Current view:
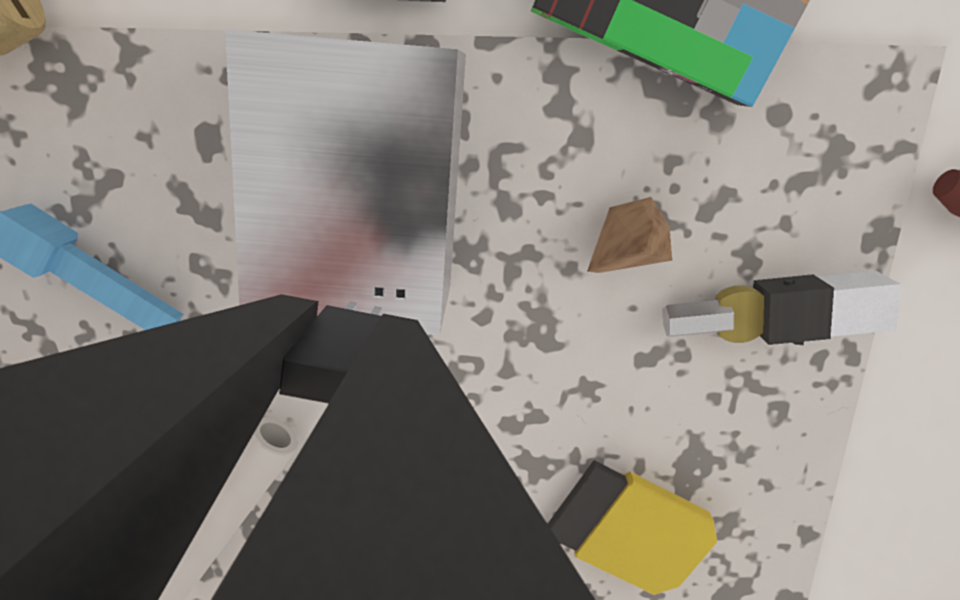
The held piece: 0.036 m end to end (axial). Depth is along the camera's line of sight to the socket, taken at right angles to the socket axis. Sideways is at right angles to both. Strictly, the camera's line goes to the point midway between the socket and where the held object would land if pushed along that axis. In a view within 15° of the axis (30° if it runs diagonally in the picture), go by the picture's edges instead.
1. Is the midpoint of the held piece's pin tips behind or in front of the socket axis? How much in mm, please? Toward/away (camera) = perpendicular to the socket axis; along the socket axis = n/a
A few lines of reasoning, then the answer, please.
Tip at [365, 307], socket at [389, 293]
Gap along the axis ≈ 19.6 mm
Pushed straight in, it lands at [382, 278]
Its miss has a component of 10.0 px toward the viewer
Scale that way ≈ 4.03 px/mm
Offset = 10.0 / 4.03 = 2.5 mm
So: in front, 2.5 mm

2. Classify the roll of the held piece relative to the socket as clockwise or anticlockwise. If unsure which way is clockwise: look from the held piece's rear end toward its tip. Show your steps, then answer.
Across its tip, its midline runs from [349, 304] to [381, 310]
Matched to the socket, that would run from [349, 306] to [381, 309]
So it's rolled about 7° clockwise
So: clockwise

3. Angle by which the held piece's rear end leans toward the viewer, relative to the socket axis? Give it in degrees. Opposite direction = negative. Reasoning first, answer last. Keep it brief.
If it were straight, the held piece would be seen about 23° from end-on
It's seen about 21° from end-on
Its rear end leans 23 - 21 = 2° toward the viewer, so its tip points away from the viewer
So: 2

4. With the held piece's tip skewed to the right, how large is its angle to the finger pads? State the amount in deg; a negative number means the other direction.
1
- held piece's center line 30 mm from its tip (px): [328, 367]
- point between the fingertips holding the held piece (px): [349, 318]
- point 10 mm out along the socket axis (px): [382, 308]
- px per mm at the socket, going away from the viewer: 4.0
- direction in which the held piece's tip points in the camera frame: [0.02, -0.30, 0.95]
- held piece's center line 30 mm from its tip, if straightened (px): [328, 374]
